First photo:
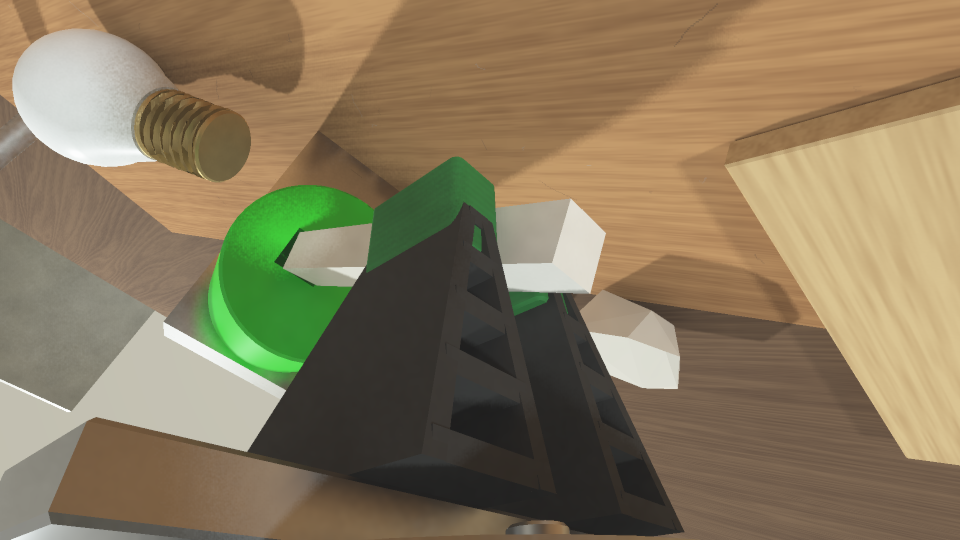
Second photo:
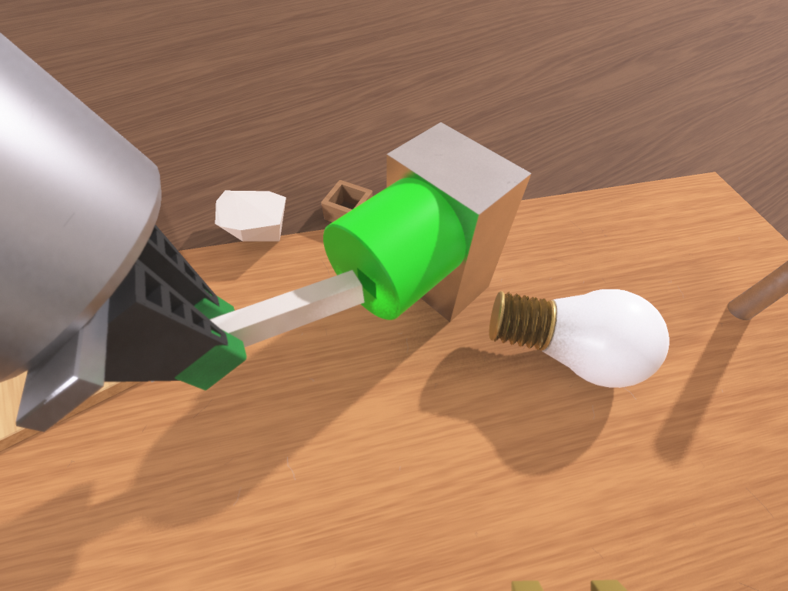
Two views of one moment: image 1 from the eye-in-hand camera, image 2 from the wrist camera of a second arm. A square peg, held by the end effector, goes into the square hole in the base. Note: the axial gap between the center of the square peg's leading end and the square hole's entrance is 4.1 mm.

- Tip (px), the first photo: [308, 259]
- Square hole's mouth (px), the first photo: [306, 257]
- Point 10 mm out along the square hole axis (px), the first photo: [315, 247]
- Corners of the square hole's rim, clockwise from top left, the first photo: [299, 227], [336, 252], [313, 287], [274, 261]
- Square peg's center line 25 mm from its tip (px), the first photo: [363, 256]
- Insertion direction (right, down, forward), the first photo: [-0.50, 0.22, 0.83]
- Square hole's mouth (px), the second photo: [366, 283]
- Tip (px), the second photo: [358, 286]
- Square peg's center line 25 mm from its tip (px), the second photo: [299, 307]
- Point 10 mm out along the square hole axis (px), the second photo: [348, 297]
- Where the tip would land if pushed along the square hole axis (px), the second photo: [365, 280]
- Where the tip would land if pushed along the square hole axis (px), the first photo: [305, 263]

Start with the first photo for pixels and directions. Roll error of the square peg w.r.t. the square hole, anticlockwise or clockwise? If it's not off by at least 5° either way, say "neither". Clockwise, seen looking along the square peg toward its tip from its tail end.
Anticlockwise

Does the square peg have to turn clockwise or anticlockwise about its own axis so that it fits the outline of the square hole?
Clockwise

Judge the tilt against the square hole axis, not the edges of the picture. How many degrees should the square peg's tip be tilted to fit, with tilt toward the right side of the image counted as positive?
16°

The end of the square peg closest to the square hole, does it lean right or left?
It leans left.

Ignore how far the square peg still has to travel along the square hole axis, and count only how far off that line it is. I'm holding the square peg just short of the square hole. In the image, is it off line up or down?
down

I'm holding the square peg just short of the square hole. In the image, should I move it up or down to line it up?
up

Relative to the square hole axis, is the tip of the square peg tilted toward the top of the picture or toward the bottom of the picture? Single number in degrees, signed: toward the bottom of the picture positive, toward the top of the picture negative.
-10

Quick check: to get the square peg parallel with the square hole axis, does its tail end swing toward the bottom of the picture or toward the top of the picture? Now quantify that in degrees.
10° up

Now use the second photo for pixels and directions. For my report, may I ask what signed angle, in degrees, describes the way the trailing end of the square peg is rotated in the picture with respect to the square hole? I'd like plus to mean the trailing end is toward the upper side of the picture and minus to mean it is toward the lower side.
+17°

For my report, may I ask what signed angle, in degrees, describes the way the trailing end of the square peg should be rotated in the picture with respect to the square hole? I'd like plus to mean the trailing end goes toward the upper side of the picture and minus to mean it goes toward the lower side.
-17°
